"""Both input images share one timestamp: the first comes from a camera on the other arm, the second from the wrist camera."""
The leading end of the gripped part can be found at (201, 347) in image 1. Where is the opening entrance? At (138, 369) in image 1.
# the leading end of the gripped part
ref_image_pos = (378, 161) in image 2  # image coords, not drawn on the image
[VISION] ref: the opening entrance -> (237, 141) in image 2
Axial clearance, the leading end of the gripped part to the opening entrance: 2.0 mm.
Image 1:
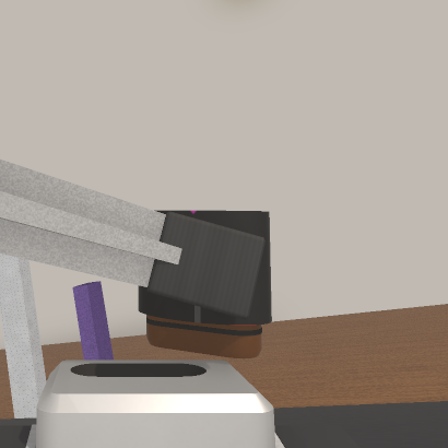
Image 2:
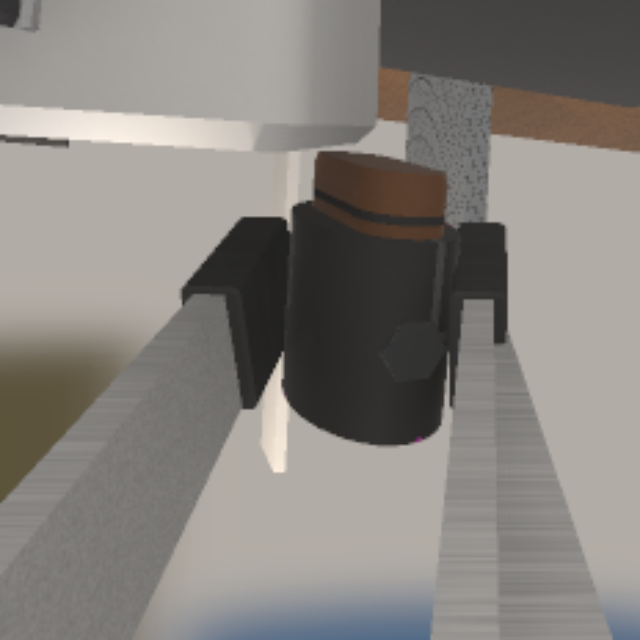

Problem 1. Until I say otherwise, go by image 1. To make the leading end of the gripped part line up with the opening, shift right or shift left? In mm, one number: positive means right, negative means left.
-14.2
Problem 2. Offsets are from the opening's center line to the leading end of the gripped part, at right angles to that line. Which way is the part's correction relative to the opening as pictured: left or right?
Left
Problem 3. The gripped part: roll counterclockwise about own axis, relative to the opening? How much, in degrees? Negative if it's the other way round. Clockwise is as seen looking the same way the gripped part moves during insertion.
-30
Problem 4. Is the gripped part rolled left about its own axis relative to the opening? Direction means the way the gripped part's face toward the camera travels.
yes
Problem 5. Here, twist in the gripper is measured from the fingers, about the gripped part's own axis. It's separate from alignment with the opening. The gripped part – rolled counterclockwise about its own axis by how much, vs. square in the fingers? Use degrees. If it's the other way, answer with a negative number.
-30
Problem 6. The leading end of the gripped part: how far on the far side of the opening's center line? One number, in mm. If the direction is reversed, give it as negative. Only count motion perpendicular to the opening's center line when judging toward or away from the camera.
14.2
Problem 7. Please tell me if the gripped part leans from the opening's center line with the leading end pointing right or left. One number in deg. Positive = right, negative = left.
-1
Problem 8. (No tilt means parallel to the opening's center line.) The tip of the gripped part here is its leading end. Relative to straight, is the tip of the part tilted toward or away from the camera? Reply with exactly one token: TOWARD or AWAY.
AWAY
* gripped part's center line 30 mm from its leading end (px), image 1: (200, 219)
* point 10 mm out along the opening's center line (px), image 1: (137, 320)
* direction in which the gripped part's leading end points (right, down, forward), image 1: [-0.01, 0.99, -0.11]
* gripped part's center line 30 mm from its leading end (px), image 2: (361, 380)
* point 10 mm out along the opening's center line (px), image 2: (237, 234)
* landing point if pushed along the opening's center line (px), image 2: (378, 145)
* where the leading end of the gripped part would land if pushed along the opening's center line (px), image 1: (202, 356)
